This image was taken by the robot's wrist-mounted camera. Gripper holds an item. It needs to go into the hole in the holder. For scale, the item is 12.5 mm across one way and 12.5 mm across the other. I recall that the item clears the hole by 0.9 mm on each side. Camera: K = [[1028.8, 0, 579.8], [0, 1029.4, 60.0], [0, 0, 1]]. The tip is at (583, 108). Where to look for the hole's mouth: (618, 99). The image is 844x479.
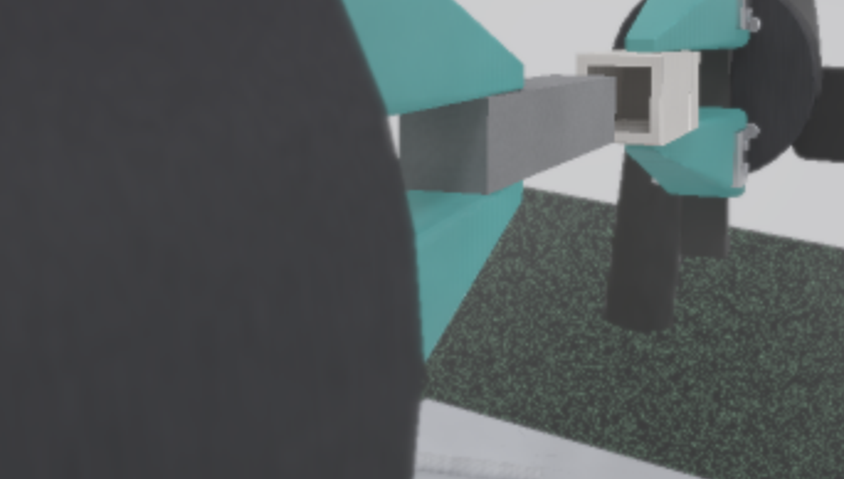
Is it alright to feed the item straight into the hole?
Yes. It's lined up and straight, so push it straight in.

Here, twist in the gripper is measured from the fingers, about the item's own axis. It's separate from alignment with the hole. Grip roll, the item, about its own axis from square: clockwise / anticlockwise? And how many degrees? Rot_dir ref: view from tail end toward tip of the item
0°

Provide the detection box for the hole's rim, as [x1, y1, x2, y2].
[586, 65, 651, 133]

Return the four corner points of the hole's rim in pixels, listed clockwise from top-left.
(587, 65), (651, 66), (650, 133), (586, 130)

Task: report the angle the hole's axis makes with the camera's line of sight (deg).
15°

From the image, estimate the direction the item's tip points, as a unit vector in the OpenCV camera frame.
[0.28, -0.03, 0.96]

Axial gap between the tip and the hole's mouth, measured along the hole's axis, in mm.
Can't tell exactly from nearly end-on: roughly 20 to 43 mm. A side view would settle it.

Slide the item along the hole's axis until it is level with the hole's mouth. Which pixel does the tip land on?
(618, 99)

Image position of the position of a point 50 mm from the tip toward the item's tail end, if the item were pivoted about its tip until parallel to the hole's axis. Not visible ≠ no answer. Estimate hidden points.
(485, 133)
